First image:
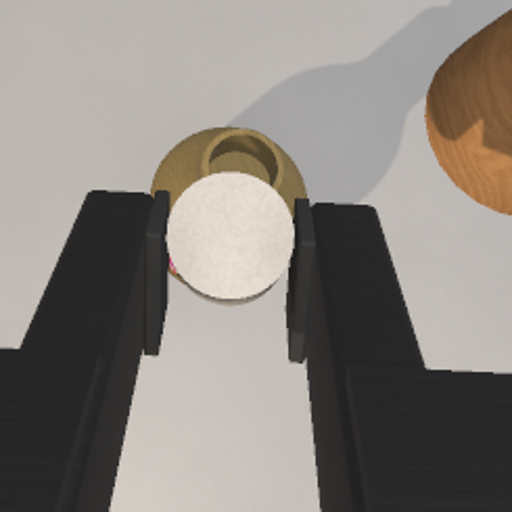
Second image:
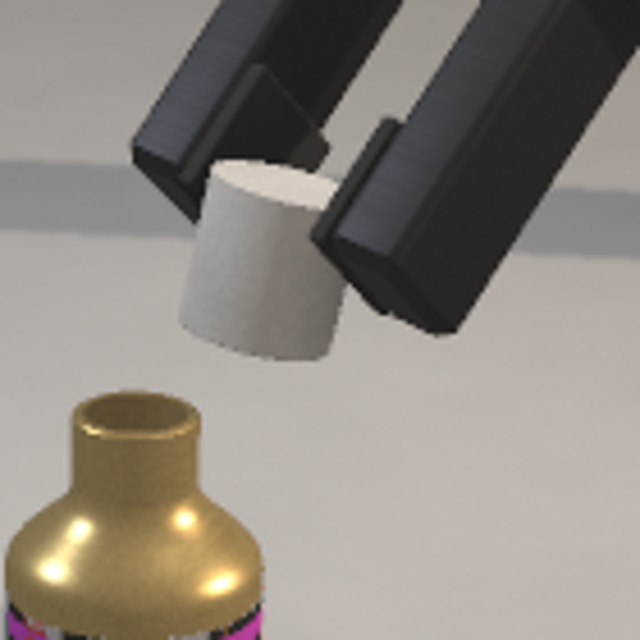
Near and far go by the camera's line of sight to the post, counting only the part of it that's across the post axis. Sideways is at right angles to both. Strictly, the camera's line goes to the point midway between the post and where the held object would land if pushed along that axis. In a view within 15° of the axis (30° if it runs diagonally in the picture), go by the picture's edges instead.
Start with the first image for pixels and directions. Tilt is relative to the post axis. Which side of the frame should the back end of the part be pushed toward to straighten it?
Right

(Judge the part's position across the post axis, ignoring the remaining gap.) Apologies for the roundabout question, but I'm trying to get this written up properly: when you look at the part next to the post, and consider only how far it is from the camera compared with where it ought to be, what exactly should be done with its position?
Move it farther from the camera

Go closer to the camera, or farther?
Farther.

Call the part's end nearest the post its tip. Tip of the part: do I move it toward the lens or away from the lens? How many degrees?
Toward the lens, 11°

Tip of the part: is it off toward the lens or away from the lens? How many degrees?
Away from the lens, 11°
